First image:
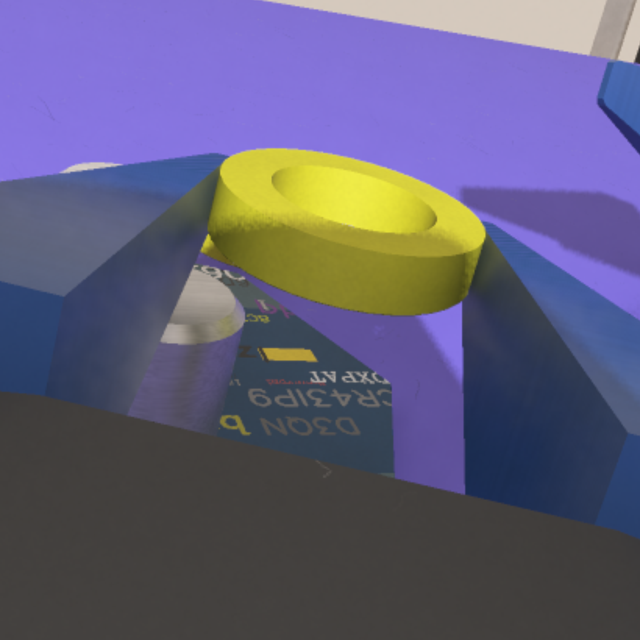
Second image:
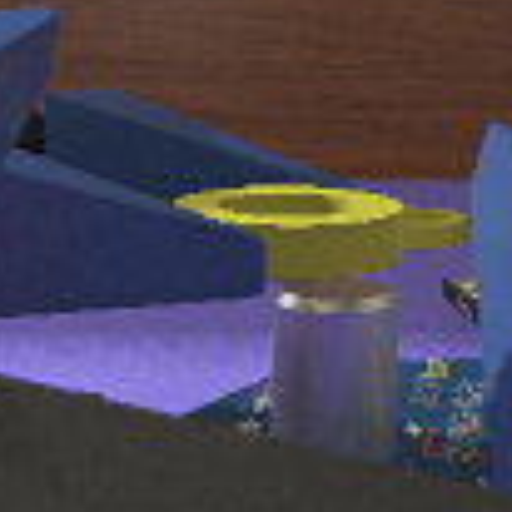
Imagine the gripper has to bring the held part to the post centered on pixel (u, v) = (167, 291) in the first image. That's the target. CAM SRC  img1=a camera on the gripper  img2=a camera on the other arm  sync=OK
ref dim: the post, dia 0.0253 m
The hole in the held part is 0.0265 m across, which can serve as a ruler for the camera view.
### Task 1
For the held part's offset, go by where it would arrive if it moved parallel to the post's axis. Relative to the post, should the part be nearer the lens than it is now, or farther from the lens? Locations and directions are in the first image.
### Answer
Nearer
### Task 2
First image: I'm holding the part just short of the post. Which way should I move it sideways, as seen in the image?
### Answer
Left.
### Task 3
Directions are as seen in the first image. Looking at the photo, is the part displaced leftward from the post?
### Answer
No
